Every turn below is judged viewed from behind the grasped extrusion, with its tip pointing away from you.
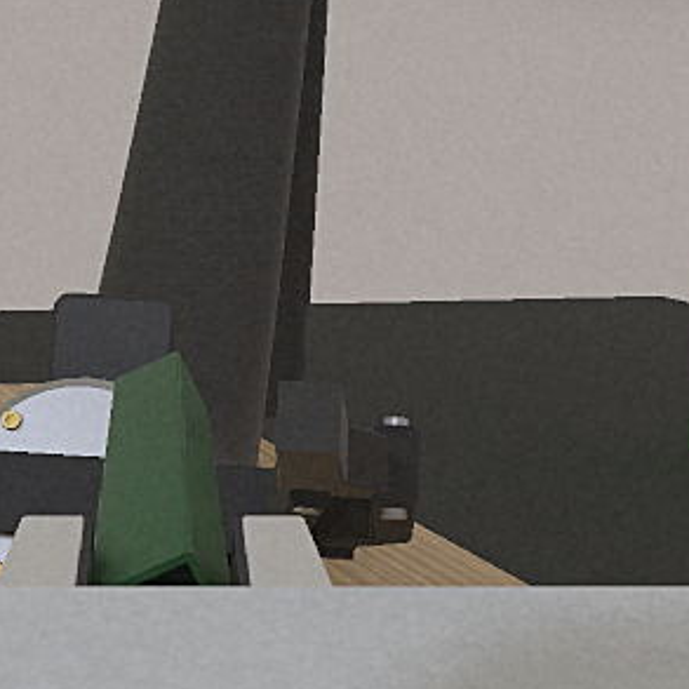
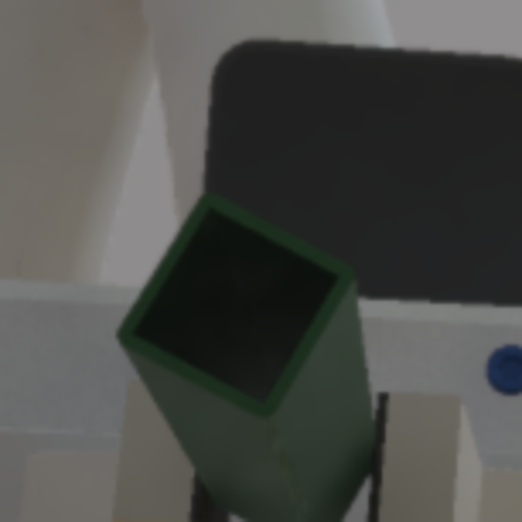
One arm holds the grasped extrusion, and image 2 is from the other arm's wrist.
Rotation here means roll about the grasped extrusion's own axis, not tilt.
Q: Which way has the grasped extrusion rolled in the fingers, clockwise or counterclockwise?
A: Counterclockwise
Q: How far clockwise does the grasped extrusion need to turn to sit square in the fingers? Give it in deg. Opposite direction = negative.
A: 25
